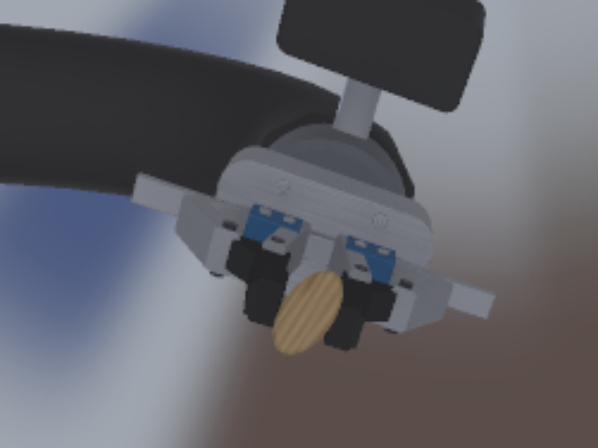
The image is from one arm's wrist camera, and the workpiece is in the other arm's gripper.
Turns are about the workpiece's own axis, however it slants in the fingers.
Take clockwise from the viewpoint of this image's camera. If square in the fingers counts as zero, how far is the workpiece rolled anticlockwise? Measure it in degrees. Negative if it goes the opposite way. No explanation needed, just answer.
-19

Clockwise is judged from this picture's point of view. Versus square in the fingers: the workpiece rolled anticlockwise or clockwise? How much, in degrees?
clockwise, 19°

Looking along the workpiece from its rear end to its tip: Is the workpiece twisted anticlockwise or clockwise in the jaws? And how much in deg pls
anticlockwise, 19°

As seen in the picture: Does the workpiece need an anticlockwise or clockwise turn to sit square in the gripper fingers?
anticlockwise
